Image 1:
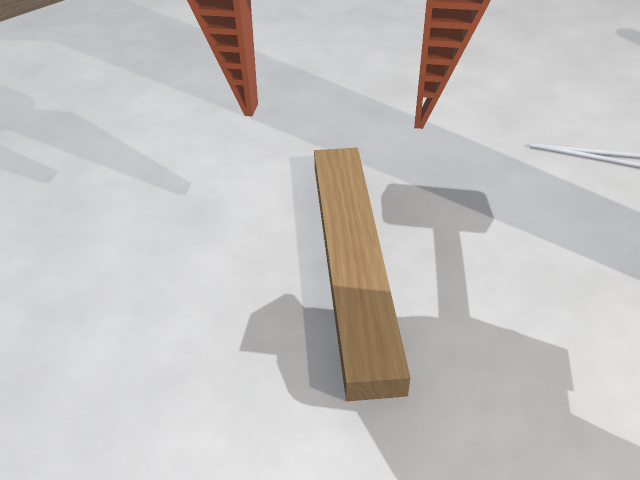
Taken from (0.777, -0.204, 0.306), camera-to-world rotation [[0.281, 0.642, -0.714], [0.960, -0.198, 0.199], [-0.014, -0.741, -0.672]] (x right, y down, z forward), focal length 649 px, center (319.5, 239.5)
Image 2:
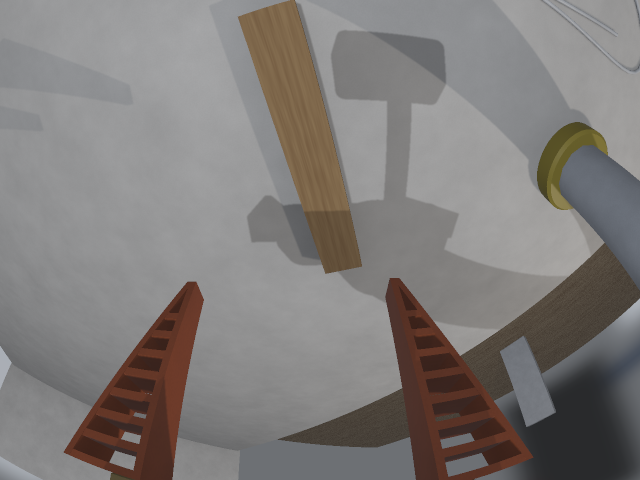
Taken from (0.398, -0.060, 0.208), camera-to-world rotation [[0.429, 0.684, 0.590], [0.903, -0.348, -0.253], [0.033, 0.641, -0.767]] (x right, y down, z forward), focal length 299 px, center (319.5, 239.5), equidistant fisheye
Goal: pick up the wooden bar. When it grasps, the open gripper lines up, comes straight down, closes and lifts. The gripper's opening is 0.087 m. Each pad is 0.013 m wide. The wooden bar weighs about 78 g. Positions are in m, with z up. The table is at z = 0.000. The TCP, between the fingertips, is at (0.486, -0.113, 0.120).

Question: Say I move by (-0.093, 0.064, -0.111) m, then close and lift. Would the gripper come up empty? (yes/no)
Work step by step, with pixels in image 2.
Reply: Open fingertips: (251, 21) and (392, 21)
Their height above the table: 0.009 m
Way in: a finger hits the wooden bar at (241, 15).
Answer: yes

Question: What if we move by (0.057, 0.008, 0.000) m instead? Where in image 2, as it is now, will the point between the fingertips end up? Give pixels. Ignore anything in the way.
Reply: (353, 343)

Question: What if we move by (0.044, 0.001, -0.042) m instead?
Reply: (328, 280)

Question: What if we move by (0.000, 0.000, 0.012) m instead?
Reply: (290, 312)

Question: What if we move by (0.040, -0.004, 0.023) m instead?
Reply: (323, 372)
